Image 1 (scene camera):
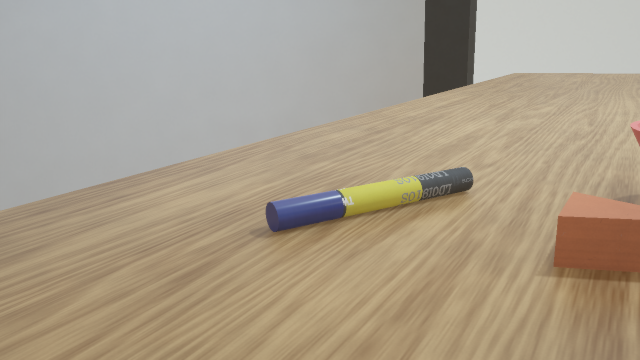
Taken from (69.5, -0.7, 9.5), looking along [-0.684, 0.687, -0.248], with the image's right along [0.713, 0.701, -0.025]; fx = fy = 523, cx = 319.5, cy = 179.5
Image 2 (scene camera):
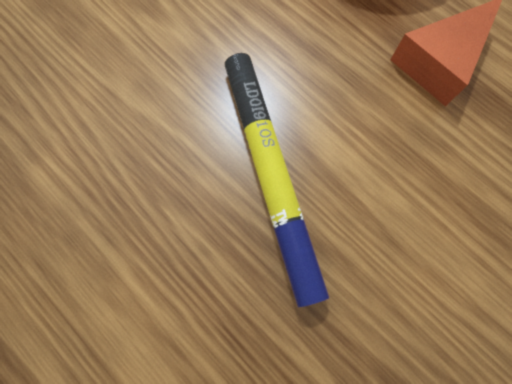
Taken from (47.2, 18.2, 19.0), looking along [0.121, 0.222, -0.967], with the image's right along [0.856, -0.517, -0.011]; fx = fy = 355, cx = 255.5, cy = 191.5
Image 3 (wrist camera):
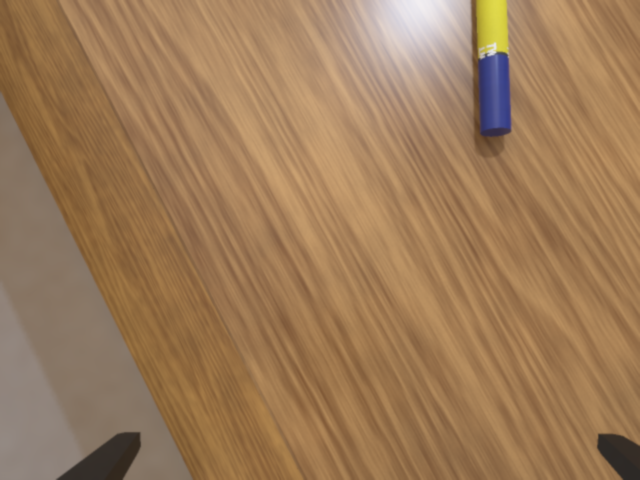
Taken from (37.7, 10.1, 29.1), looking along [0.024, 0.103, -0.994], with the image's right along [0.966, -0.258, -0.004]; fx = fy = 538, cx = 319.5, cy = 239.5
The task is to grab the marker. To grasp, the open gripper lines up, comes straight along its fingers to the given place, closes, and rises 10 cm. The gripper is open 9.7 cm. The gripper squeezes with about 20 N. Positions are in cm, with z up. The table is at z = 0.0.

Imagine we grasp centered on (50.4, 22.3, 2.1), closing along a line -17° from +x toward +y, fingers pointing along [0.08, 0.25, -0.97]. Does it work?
No.
